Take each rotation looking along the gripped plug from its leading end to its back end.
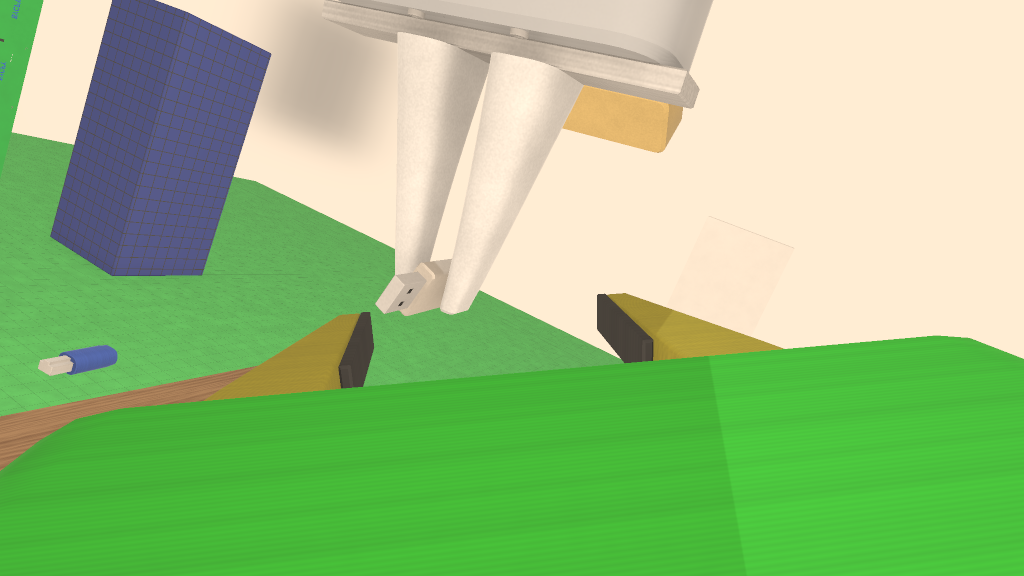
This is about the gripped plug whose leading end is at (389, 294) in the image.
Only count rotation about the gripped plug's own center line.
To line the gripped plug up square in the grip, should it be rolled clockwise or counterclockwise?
Counterclockwise
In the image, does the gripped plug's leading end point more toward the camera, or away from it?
Toward
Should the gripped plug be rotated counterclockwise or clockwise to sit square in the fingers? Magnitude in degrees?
Counterclockwise, 23°
